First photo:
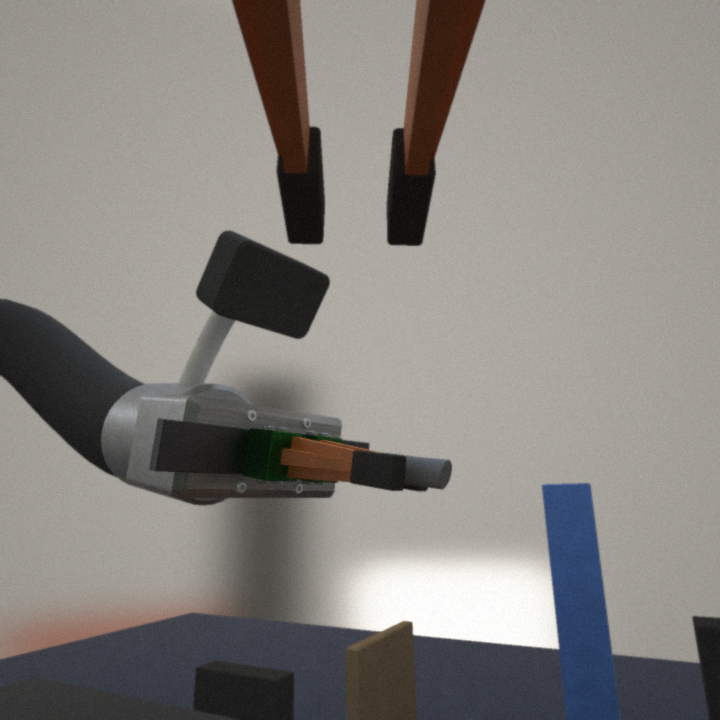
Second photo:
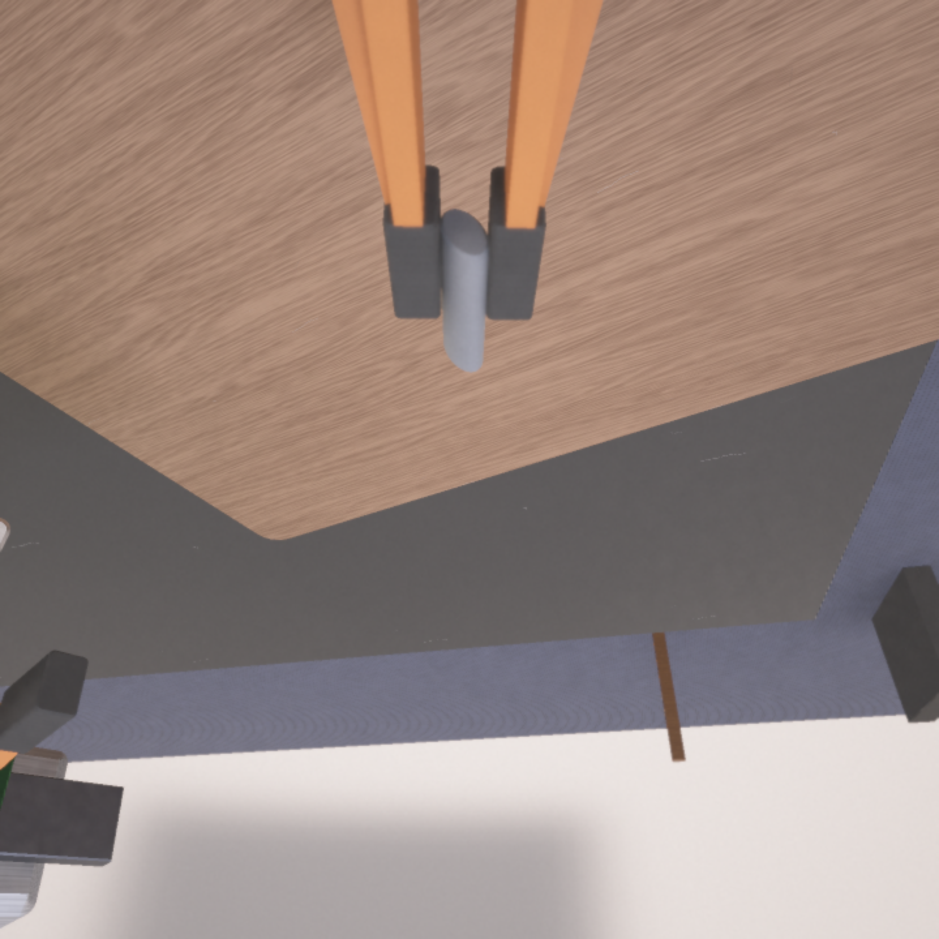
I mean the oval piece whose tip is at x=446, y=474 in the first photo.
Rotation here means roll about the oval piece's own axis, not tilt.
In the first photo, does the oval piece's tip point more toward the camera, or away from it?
toward
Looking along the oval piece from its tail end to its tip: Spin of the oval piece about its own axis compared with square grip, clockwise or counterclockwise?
counterclockwise
